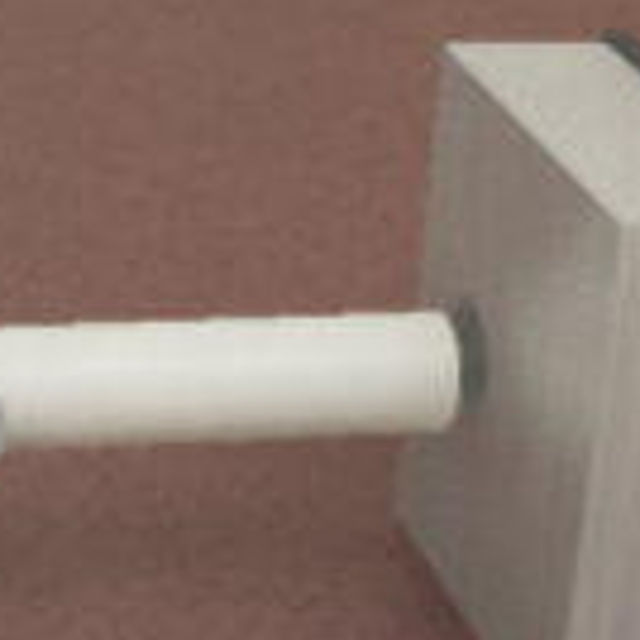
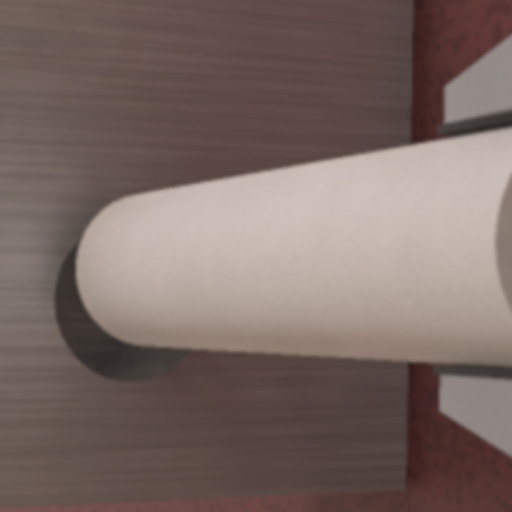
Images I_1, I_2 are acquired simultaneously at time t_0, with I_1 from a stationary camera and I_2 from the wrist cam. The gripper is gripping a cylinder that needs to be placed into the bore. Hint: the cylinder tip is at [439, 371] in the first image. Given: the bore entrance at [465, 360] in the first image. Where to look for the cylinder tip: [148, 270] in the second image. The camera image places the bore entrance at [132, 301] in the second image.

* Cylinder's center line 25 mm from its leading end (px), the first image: [321, 376]
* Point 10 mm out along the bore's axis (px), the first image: [419, 362]
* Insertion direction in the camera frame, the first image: [0.95, -0.03, 0.32]
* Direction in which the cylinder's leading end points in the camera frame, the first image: [0.95, -0.03, 0.32]
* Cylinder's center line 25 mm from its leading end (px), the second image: [212, 266]
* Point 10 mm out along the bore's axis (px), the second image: [155, 301]
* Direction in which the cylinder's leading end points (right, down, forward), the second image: [-0.42, -0.06, 0.91]
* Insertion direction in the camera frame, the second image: [-0.42, -0.06, 0.91]
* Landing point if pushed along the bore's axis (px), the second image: [131, 271]
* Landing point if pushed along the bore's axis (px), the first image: [473, 369]
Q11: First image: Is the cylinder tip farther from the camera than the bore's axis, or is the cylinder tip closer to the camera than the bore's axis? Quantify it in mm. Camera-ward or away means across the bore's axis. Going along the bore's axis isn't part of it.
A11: 4 mm closer
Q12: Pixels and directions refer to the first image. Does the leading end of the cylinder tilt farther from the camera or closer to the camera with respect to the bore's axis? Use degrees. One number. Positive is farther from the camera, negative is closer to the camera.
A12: 0.0
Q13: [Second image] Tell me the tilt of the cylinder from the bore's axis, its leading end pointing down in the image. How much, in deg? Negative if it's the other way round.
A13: 0.0
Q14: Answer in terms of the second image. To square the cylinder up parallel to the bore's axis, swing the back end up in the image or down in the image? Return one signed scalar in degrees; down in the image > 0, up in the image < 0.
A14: 0.0
